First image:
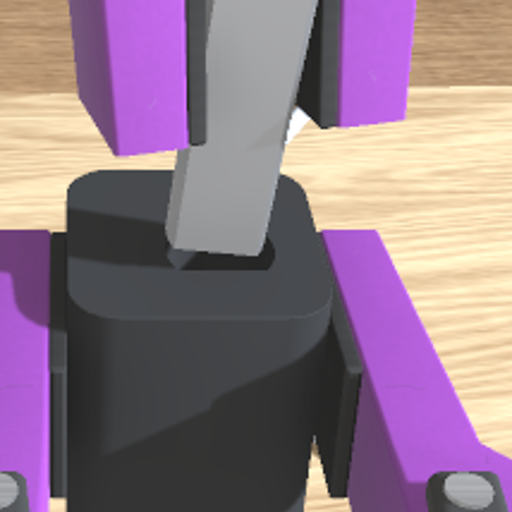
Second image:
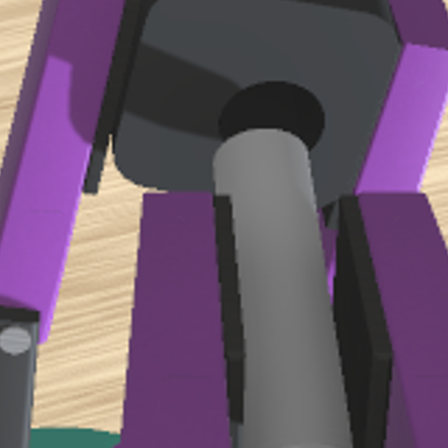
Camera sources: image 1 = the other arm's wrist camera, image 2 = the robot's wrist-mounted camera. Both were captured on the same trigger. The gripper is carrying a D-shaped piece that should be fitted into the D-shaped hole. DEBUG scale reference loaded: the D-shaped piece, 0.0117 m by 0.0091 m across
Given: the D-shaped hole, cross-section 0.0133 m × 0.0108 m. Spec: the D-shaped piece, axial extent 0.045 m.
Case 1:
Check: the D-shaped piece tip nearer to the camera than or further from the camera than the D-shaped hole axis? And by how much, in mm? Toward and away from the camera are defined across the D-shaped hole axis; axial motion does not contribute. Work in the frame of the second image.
Further, 1.8 mm

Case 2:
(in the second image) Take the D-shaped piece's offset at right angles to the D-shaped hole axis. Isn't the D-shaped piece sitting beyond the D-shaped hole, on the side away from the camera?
Yes

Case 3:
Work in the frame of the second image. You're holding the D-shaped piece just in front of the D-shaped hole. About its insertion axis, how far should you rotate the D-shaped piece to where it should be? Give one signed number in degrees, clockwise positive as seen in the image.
-4°

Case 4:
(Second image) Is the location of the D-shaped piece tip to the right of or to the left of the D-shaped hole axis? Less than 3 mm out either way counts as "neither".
neither

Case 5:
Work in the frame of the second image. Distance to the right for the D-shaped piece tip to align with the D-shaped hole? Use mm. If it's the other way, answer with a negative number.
1.9

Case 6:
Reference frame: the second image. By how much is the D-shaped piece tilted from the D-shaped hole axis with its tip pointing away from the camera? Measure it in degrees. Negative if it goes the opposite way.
-10

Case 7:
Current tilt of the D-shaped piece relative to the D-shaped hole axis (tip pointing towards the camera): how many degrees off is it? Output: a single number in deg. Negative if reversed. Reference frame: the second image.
10
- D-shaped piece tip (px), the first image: (214, 236)
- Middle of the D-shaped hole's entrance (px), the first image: (220, 249)
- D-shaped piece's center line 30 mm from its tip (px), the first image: (252, 30)
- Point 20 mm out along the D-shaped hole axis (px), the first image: (231, 106)
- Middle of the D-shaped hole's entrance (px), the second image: (271, 124)
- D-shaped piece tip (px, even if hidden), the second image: (260, 156)
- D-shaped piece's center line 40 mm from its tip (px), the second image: (296, 441)
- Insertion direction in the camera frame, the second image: [-0.03, -0.61, 0.79]
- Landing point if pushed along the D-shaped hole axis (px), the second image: (257, 137)
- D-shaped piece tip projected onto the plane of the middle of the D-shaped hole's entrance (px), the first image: (212, 261)
